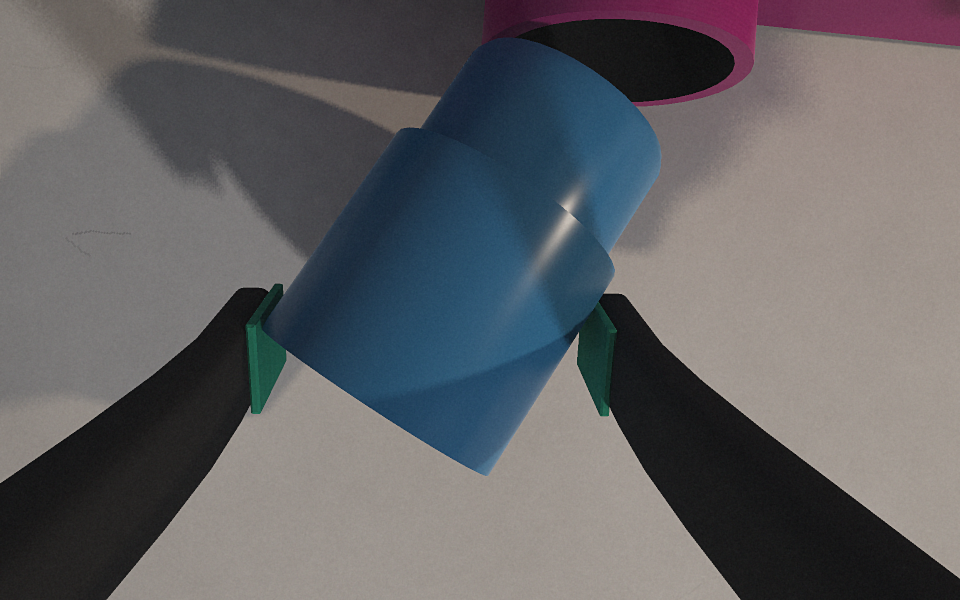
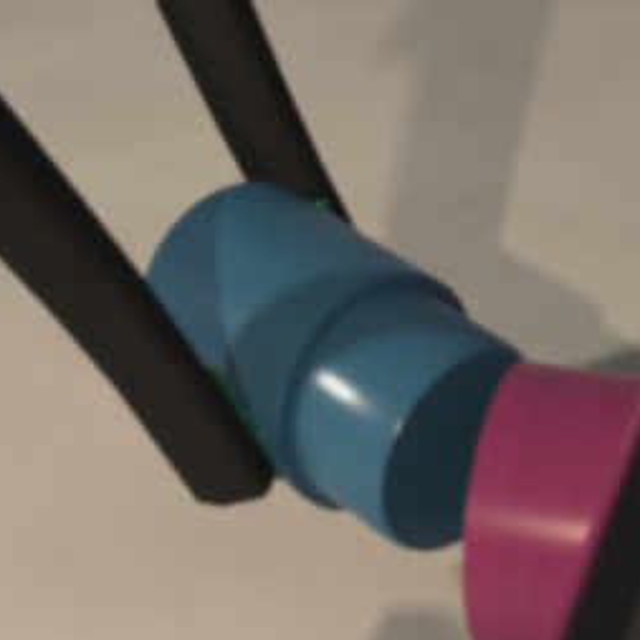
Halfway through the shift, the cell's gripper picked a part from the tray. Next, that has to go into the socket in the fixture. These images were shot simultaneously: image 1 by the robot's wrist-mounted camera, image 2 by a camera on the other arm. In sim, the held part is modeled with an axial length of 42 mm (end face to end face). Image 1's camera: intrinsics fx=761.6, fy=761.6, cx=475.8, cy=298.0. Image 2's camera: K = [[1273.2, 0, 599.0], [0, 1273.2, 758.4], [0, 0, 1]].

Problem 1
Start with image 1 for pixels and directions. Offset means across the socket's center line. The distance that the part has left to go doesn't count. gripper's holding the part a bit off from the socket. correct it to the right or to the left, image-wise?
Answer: to the right

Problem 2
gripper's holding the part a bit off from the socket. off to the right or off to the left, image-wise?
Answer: to the left

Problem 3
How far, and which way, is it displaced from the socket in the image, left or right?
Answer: 5.1 mm left

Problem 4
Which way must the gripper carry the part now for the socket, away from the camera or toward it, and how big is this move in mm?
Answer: Away from the camera, 3.7 mm.

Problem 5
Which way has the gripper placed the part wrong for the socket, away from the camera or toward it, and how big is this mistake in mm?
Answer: Toward the camera, 3.7 mm.

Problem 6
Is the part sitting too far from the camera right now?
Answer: No

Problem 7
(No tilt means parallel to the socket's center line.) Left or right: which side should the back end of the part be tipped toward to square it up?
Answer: Right

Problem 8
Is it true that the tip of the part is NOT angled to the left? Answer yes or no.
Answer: yes

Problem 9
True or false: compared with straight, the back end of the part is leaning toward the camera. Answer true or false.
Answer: true
